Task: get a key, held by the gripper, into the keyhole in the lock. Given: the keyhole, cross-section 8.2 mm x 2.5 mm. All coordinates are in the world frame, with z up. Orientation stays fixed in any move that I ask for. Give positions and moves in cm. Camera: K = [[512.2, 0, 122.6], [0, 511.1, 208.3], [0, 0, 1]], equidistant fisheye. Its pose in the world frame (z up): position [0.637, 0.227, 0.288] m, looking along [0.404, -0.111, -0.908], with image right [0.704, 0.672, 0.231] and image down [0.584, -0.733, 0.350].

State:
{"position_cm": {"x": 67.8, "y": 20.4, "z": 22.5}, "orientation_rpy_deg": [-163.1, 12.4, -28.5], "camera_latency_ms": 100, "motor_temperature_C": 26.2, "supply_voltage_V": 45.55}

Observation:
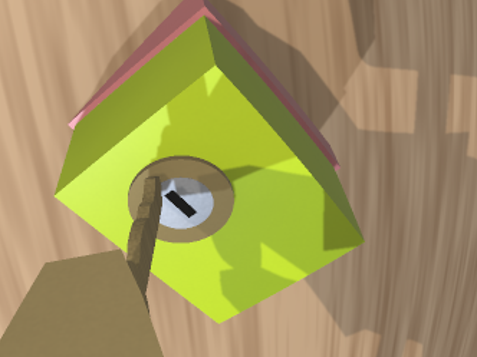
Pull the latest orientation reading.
[-163.1, 12.4, -28.5]

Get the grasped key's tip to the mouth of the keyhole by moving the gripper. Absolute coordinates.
{"x": 68.6, "y": 20.4, "z": 22.5}
